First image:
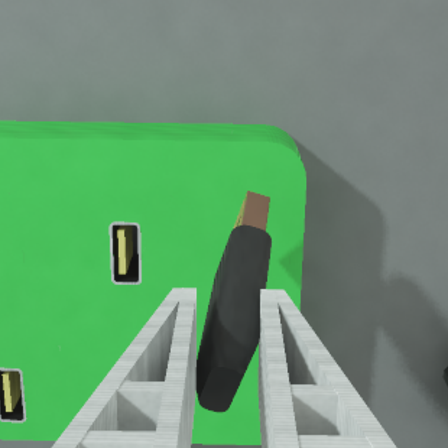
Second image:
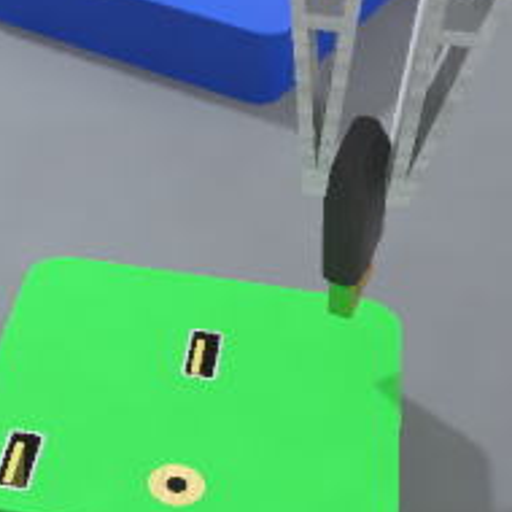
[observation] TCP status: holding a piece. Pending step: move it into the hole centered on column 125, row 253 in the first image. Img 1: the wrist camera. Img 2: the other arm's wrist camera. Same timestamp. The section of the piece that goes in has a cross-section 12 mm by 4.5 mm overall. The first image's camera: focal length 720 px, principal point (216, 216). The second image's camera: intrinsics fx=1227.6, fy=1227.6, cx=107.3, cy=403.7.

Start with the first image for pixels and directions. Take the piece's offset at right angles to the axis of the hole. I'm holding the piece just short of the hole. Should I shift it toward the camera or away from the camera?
I should shift it away from the camera.

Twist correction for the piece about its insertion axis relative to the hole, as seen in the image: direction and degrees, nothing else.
counterclockwise 16.1°

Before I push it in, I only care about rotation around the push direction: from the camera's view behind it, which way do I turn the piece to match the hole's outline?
Counterclockwise

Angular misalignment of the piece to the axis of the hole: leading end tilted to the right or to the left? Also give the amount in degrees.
3.4 degrees right

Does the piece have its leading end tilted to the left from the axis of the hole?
No

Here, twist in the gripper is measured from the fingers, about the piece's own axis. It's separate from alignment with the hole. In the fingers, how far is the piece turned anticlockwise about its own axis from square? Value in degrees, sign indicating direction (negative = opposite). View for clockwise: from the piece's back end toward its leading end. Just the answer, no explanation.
-15.0

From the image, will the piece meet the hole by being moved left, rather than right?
Yes

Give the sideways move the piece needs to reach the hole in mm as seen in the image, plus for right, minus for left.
-22.7 mm

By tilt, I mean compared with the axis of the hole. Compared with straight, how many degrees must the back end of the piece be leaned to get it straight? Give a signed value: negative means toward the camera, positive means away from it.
-19.1°

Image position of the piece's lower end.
(249, 217)

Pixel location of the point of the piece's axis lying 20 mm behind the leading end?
(237, 289)

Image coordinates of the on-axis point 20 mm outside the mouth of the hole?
(109, 294)

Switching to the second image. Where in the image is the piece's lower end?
(350, 292)

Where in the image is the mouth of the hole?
(202, 353)

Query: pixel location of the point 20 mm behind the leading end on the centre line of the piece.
(354, 224)

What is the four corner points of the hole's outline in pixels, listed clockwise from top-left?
(193, 330), (220, 334), (212, 378), (184, 373)

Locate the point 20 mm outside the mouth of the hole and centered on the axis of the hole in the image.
(213, 267)

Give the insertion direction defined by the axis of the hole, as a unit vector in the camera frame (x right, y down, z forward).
[-0.04, 0.73, 0.68]

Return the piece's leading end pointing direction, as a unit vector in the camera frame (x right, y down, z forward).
[0.14, 0.50, 0.85]

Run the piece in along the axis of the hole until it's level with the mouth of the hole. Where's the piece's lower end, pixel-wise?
(341, 334)

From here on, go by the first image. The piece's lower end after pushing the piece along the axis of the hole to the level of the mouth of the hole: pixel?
(248, 201)
